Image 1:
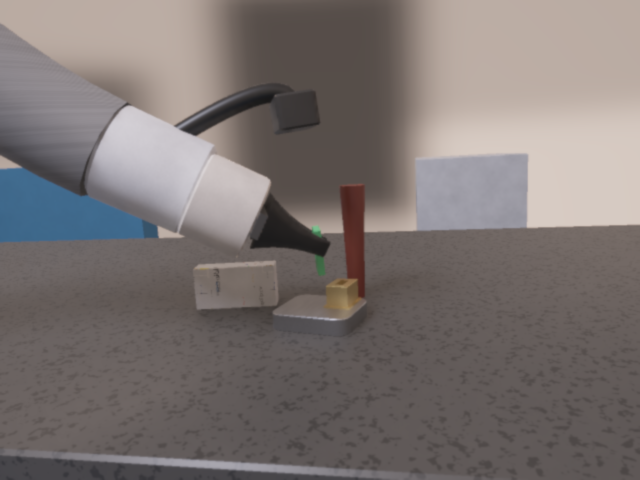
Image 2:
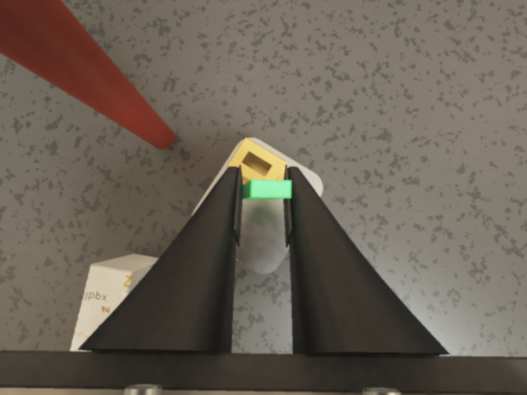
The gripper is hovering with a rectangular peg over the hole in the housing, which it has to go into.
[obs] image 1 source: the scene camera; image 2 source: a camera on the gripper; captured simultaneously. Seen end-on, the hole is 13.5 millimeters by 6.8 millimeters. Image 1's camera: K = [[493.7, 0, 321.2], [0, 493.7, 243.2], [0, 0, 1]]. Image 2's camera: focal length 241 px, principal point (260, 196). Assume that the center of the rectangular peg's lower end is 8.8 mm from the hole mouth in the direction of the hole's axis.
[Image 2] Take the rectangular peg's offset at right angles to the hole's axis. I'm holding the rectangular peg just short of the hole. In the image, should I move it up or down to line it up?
up

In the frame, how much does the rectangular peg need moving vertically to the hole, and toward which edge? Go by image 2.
16 mm, toward the top edge

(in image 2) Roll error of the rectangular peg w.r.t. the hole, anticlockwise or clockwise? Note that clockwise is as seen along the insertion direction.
anticlockwise

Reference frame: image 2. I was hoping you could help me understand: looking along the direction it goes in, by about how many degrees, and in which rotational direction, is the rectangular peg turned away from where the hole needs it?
32° counterclockwise

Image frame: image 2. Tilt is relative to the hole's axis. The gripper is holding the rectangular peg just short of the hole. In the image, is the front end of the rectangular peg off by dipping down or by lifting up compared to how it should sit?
up

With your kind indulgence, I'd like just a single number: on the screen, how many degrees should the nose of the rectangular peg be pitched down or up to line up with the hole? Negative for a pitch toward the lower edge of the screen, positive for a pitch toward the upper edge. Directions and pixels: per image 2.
-4°

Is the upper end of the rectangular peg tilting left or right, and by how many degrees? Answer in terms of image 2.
Right, 11 degrees

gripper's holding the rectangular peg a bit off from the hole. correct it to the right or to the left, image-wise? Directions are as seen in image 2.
to the right
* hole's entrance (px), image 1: (341, 282)
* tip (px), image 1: (320, 272)
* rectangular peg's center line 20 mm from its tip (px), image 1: (318, 248)
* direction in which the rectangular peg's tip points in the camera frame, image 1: [0.10, 0.93, 0.36]
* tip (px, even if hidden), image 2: (252, 194)
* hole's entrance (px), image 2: (256, 163)
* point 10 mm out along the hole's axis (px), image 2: (256, 158)
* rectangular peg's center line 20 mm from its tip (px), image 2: (261, 191)
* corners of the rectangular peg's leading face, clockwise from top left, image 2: (240, 188), (265, 189), (265, 199), (240, 198)
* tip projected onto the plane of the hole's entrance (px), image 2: (253, 196)
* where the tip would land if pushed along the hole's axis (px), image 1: (321, 283)
